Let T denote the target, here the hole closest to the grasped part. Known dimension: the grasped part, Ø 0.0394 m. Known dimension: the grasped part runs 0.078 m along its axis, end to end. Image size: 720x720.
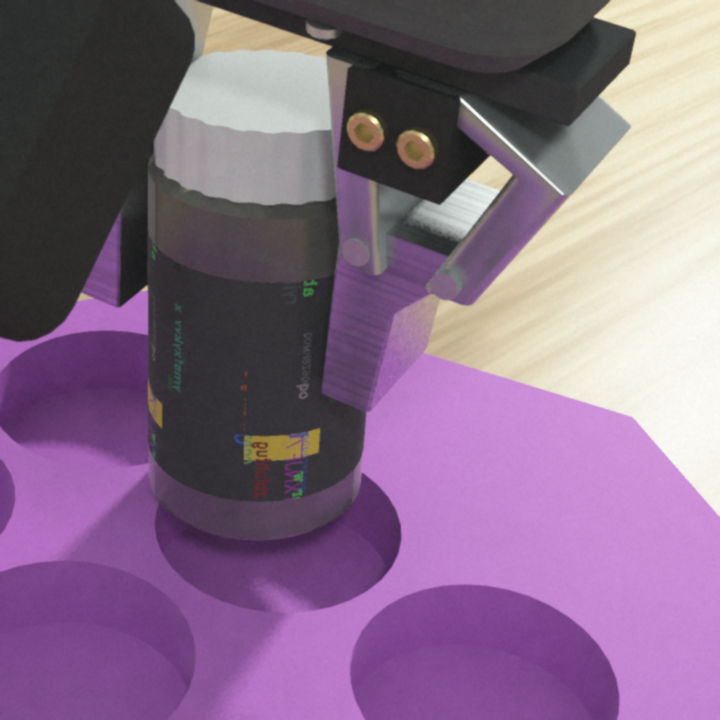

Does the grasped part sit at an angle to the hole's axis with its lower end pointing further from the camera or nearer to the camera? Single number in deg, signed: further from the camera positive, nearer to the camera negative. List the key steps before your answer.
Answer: If it were straight, the grasped part would be seen about 50° from end-on
It's seen about 55° from end-on
Its top leans 55 - 50 = 5° further from the camera, so its lower end points nearer to the camera
=> -5
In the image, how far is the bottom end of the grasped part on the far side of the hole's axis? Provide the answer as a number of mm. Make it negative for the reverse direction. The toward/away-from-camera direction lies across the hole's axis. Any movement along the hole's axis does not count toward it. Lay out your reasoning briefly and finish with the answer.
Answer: Lower end at (254, 483), hole at (279, 524)
Gap along the axis ≈ 1.9 mm
Pushed straight in, it lands at (254, 491)
Its miss has a component of 31.5 px further from the camera
Scale that way ≈ 3.57 px/mm
Offset = 31.5 / 3.57 = 8.8 mm
=> 8.8
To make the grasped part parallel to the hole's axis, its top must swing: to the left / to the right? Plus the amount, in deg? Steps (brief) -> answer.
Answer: Lower end at (254, 483)
50 mm back along its center line: (264, 242)
If it were straight, that would be at (271, 256)
The difference has a component of 8.3 px to the left
At about 5.91 px/mm, that's 8.3 / 5.91 = 1.4 mm
Its top leans asin(1.4 / 50) = 2° that way, so its lower end points to the right
=> 2 degrees right
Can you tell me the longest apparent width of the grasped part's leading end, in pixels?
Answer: 189
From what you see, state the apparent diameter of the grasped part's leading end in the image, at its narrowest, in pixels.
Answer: 108
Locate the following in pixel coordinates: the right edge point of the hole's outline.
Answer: (401, 533)
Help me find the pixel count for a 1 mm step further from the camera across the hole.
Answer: 3.7
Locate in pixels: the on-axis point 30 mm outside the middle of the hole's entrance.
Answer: (290, 394)
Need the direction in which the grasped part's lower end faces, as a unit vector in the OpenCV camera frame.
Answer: [-0.06, 0.86, 0.50]
